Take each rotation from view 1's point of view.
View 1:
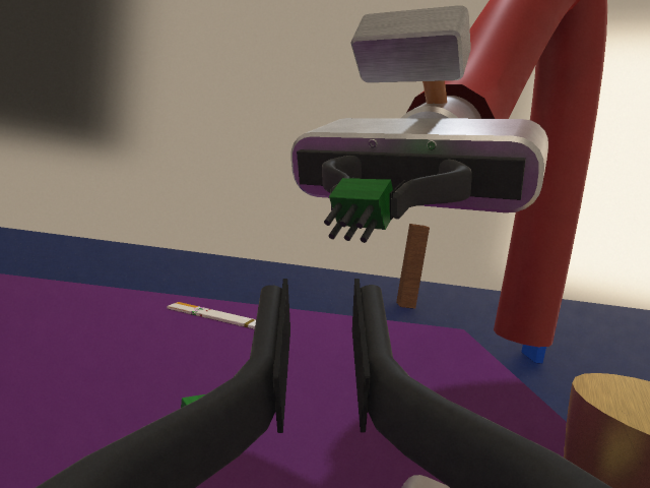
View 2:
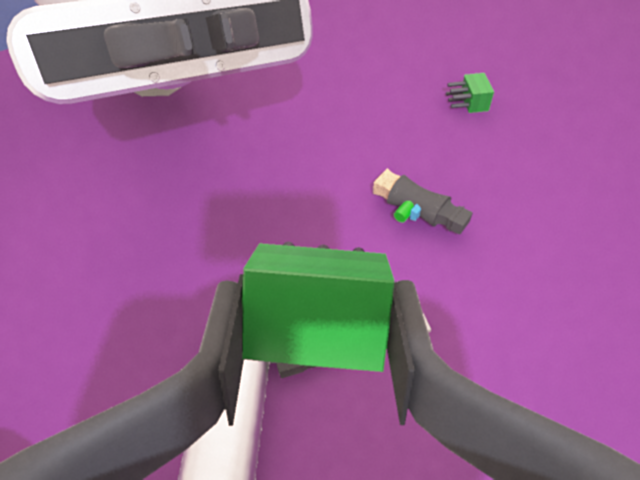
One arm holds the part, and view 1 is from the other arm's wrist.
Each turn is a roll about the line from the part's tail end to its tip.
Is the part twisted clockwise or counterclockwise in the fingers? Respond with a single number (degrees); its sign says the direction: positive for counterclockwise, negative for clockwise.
4
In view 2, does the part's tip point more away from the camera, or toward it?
away
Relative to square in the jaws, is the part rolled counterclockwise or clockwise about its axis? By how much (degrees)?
counterclockwise, 4°
